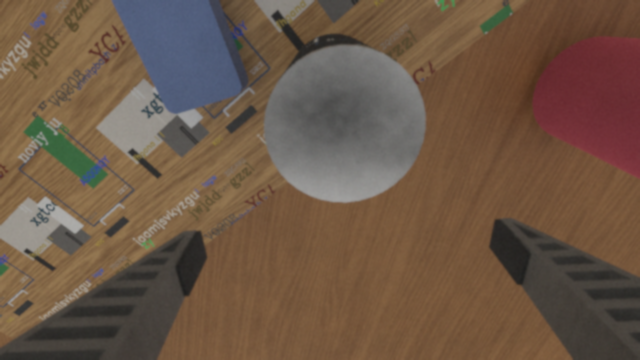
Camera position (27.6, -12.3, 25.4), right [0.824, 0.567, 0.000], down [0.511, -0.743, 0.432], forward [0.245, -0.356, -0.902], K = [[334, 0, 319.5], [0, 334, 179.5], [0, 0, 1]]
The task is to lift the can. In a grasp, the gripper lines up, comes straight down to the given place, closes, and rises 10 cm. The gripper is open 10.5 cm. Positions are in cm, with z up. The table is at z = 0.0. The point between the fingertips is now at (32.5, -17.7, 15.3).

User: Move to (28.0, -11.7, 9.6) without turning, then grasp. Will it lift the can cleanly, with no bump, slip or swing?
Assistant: No

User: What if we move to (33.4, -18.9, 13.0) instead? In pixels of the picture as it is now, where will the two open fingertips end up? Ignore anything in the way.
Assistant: (226, 240) and (461, 231)

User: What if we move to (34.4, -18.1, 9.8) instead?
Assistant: (266, 203) and (463, 195)

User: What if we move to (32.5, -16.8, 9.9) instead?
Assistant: (246, 166) and (455, 157)

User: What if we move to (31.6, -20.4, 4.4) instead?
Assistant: (224, 168) and (378, 161)
